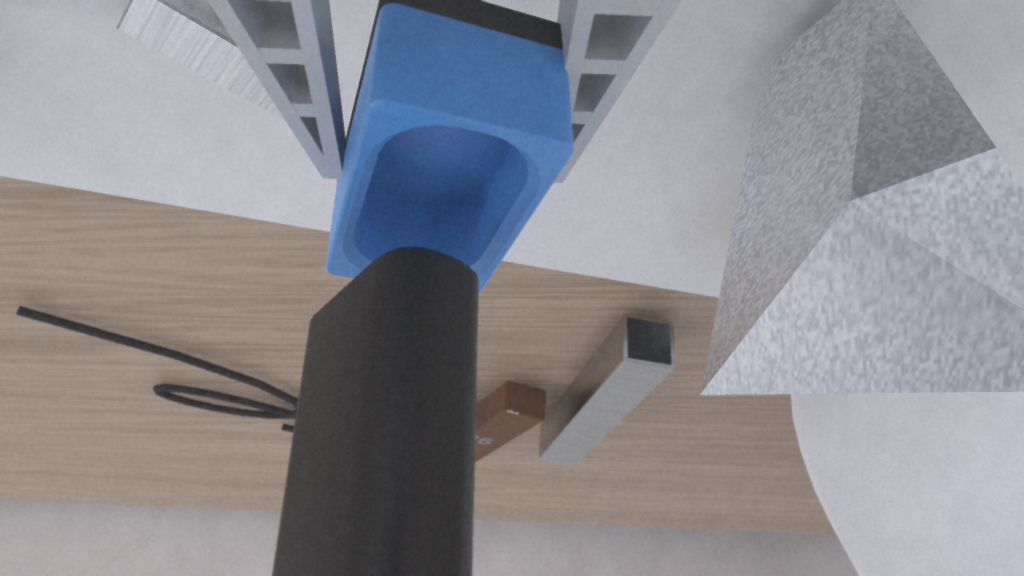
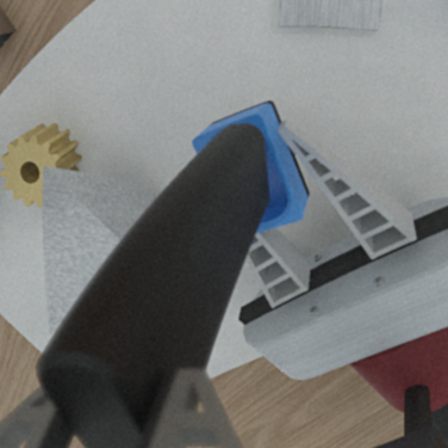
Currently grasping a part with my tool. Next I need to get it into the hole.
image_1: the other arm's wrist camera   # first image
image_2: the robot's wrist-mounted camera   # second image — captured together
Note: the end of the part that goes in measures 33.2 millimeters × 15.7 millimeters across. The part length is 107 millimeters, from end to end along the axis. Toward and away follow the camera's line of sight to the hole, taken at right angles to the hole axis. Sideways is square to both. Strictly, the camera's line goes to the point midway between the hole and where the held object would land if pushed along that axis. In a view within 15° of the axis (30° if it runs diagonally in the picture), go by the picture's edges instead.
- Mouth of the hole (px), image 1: (434, 219)
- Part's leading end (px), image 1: (390, 297)
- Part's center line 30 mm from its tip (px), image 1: (372, 497)
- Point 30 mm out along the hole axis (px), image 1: (425, 406)
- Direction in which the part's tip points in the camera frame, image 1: [0.00, -0.87, 0.49]
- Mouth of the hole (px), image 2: (248, 179)
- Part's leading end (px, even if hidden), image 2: (244, 168)
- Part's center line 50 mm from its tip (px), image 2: (199, 241)
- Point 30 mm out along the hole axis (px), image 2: (226, 215)
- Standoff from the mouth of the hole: 10.7 mm
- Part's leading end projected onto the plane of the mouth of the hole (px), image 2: (251, 158)
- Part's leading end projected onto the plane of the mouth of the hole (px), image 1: (395, 238)

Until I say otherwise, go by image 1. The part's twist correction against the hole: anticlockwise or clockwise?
The twist correction is anticlockwise.

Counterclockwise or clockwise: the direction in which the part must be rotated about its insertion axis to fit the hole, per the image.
counterclockwise

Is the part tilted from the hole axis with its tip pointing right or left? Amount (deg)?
Right, 0.4 degrees

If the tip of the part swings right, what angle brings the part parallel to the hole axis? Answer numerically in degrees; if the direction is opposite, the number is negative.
-0.4

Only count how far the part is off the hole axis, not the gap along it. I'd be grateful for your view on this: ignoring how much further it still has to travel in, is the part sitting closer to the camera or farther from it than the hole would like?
farther

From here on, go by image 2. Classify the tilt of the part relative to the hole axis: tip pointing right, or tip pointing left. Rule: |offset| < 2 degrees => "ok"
ok
